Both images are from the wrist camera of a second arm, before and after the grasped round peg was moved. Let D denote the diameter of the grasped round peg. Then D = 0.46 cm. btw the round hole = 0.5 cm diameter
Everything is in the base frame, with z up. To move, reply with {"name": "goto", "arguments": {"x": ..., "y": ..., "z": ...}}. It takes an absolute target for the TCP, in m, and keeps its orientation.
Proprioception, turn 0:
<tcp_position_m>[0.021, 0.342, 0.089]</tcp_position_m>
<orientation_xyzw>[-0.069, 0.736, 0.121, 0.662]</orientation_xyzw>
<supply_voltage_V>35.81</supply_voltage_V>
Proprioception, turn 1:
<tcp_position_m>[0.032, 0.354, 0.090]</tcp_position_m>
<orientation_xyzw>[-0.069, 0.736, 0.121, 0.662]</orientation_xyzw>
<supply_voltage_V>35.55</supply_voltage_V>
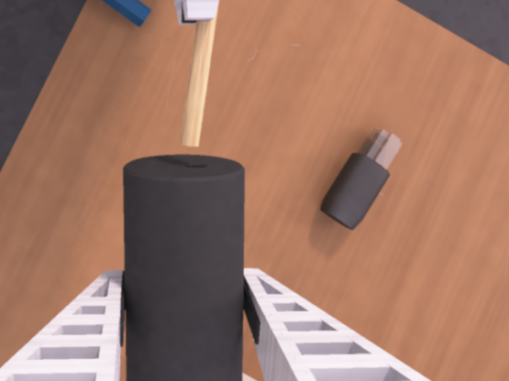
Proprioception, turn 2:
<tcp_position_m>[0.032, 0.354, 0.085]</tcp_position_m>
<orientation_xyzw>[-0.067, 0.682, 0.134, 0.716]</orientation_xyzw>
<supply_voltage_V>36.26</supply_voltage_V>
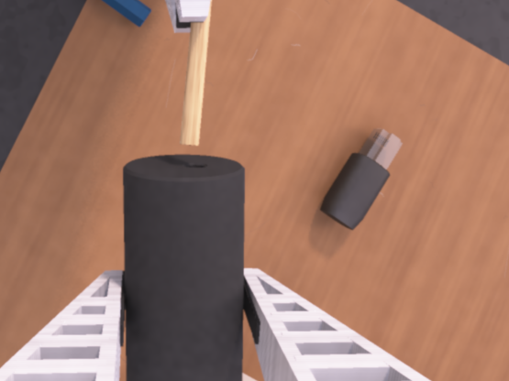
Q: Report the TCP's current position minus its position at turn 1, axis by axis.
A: [0.000, 0.000, -0.005]
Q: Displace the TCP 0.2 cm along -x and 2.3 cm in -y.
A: {"name": "goto", "arguments": {"x": 0.030, "y": 0.331, "z": 0.085}}
